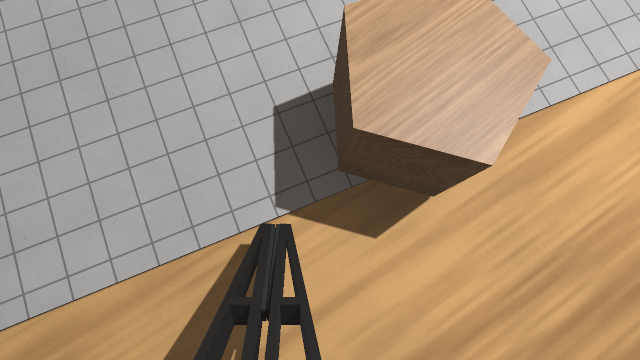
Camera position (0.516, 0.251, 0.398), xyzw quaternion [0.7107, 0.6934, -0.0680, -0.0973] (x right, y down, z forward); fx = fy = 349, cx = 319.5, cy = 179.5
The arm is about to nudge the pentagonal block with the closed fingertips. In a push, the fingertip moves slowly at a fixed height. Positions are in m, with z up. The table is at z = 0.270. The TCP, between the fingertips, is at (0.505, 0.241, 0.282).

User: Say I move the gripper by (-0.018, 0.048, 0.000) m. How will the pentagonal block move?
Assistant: It slides, and turns counterclockwise by about 10° (seen from above).
